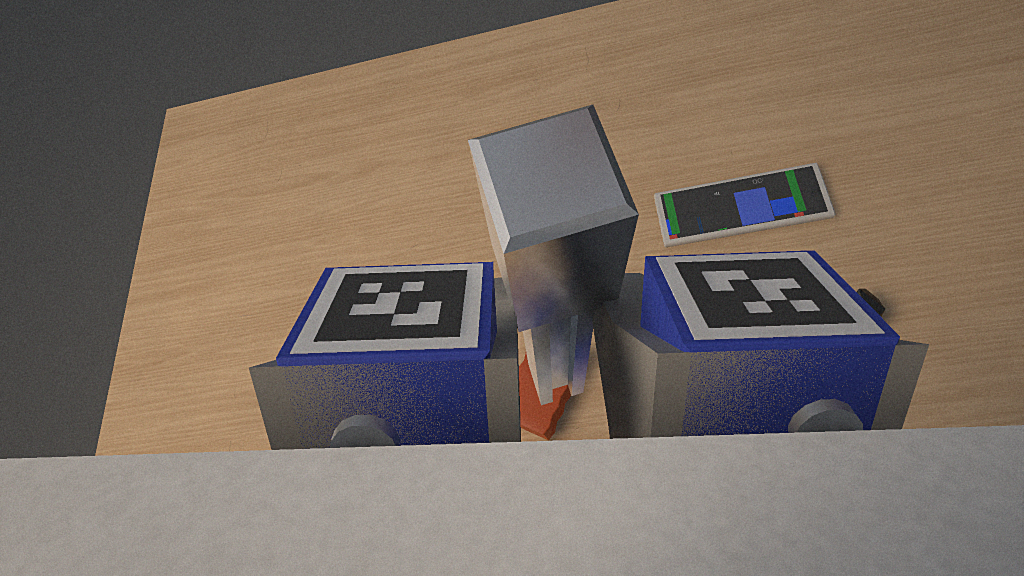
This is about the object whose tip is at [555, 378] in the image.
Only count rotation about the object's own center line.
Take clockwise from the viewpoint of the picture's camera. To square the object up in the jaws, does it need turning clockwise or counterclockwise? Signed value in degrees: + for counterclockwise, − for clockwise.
-14
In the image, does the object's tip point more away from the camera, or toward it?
Away
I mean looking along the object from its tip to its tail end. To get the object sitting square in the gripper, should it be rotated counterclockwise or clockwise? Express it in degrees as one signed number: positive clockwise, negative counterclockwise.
-14
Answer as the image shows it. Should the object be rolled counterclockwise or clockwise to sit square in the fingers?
Clockwise
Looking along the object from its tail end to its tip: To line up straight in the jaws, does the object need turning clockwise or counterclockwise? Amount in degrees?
Clockwise, 14°
